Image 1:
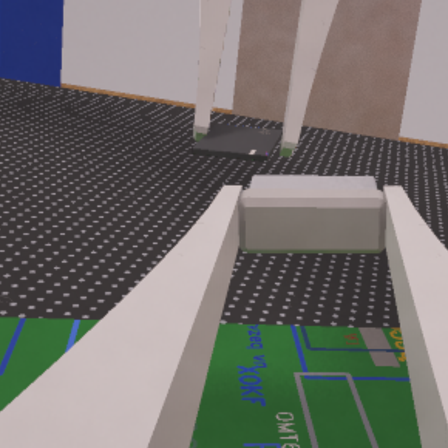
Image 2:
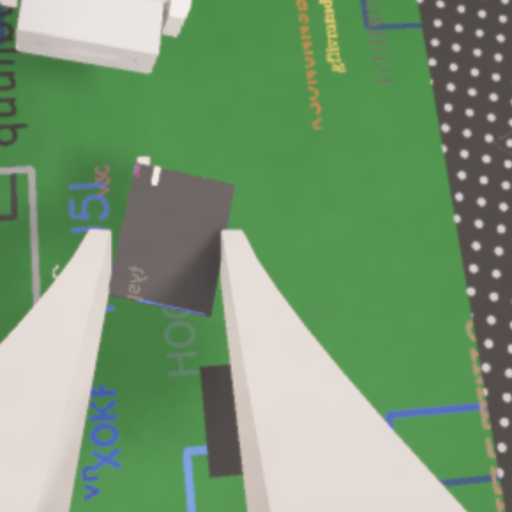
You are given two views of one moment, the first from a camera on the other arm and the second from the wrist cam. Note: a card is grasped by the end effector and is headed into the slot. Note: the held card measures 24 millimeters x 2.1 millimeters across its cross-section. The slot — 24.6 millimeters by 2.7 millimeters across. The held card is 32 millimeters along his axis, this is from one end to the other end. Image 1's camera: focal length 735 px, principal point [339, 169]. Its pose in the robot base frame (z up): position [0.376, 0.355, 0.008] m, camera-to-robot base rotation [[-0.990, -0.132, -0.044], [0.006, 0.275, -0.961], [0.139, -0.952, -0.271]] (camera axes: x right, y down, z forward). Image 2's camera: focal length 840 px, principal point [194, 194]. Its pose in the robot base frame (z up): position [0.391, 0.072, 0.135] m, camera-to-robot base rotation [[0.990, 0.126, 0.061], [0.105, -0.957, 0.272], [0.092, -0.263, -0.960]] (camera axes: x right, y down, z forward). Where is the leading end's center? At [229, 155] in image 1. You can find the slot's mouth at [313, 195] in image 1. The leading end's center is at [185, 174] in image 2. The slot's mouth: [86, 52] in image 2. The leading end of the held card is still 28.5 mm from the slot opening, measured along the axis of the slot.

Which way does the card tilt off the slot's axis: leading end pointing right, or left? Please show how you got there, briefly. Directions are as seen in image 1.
Leading end at [229, 155]
30 mm back along its center line: [248, 131]
If it were straight, that would be at [240, 130]
The difference has a component of 8.7 px right
At about 2.85 px/mm, that's 8.7 / 2.85 = 3.1 mm
Its rear end leans asin(3.1 / 30) = 6° that way, so its leading end points left
Answer: left

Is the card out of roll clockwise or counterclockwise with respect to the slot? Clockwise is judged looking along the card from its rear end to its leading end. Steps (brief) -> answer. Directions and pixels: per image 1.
Across its leading end, its midline runs from [192, 151] to [267, 158]
Matched to the slot, that would run from [192, 153] to [267, 156]
So it's rolled about 4° counterclockwise
Answer: counterclockwise

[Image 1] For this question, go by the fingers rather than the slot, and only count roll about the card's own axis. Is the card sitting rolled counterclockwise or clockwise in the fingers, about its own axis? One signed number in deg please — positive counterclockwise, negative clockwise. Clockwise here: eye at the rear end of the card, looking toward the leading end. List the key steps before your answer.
Across its leading end, its midline runs from [192, 151] to [267, 158]
Square in the fingers, that would run from [192, 146] to [267, 163]
So it's rolled about 8° clockwise
Answer: -8
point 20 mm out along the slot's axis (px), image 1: [314, 173]
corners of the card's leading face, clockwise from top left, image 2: [136, 161], [235, 184], [233, 187], [135, 164]
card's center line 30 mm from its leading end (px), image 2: [160, 297]
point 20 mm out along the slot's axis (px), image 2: [76, 128]
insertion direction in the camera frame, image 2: [0.08, -0.95, 0.30]
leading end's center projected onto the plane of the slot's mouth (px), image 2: [195, 66]
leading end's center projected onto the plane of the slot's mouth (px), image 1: [217, 184]
